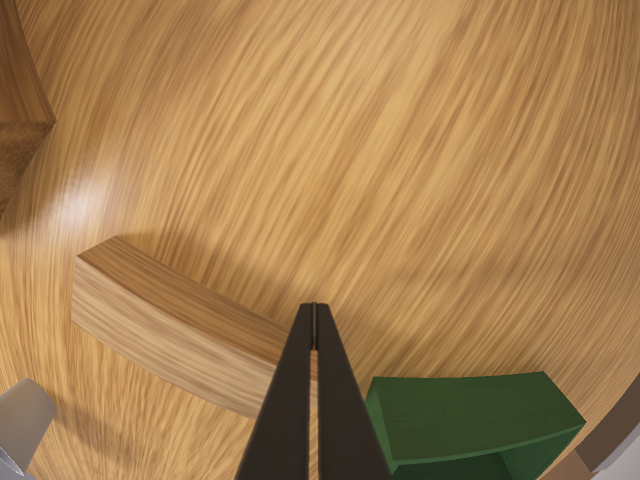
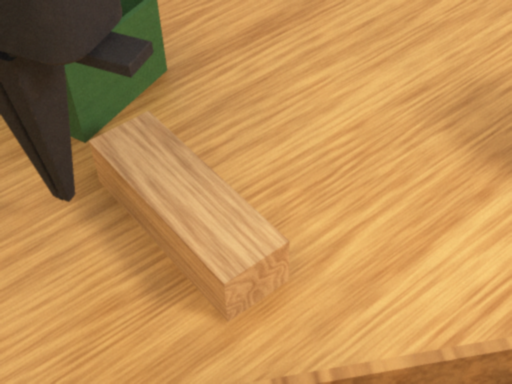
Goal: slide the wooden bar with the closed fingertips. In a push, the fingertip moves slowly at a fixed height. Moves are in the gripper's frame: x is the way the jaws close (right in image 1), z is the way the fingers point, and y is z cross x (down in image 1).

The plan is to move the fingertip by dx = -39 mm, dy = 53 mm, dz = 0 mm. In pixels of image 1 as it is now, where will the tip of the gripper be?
(231, 400)

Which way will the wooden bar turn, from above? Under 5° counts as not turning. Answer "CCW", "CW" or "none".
CW
